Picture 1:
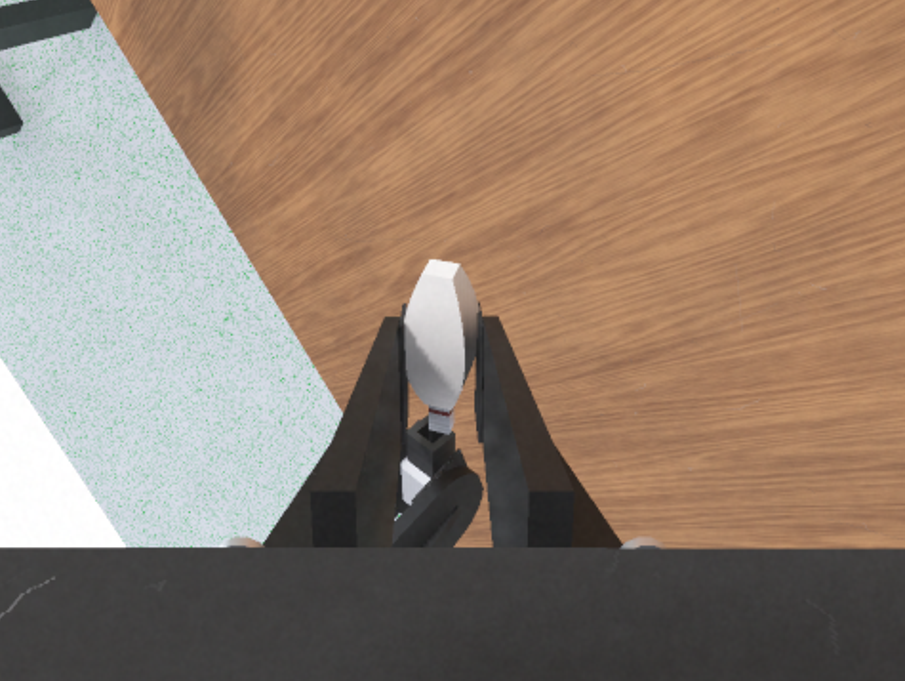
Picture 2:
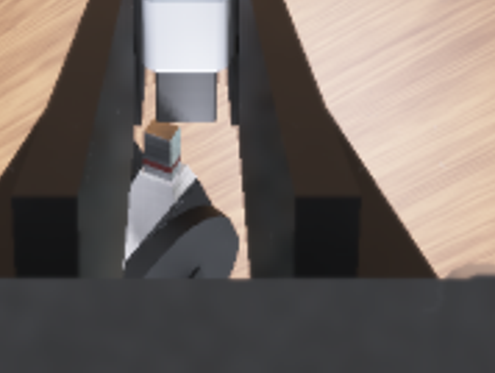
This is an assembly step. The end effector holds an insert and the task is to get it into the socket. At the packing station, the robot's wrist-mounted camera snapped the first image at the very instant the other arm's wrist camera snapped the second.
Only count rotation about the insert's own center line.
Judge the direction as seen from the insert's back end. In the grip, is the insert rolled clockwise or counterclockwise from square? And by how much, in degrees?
18° clockwise
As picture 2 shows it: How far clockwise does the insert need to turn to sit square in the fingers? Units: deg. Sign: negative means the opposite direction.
18
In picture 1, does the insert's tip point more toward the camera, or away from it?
away
